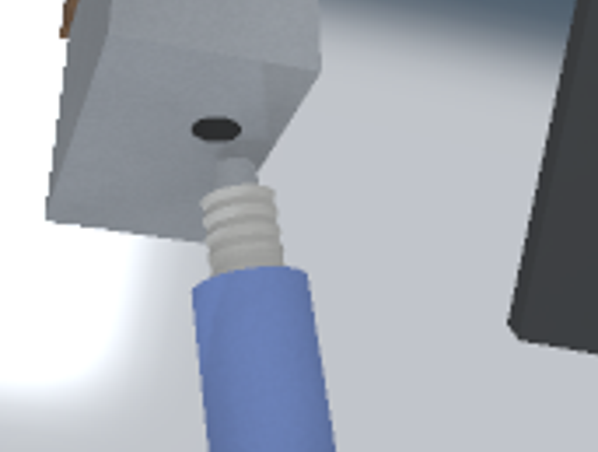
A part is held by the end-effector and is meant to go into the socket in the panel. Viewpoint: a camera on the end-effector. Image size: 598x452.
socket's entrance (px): [216, 129]
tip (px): [233, 164]
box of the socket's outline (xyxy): [191, 116, 241, 142]
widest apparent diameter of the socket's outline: 50 px
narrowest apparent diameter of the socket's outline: 26 px
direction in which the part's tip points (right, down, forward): [-0.14, -0.85, 0.51]
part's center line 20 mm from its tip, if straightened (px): [230, 306]
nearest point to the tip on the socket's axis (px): [215, 141]
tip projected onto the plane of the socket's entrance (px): [233, 152]

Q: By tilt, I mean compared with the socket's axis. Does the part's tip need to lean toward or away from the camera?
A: It needs to lean away from the camera.

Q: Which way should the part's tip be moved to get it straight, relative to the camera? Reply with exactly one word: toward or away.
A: away

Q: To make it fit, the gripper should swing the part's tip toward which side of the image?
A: Right

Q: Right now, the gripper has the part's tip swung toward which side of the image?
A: Left

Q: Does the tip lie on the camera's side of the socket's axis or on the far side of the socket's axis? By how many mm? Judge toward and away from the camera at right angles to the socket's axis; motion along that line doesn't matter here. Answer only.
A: far side, 6.0 mm

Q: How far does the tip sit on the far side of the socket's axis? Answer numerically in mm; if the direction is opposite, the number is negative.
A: 6.0

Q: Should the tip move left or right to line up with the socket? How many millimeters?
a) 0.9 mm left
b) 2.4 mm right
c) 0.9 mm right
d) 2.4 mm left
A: d

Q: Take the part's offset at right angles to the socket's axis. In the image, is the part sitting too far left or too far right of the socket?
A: Right
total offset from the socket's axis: 6.5 mm
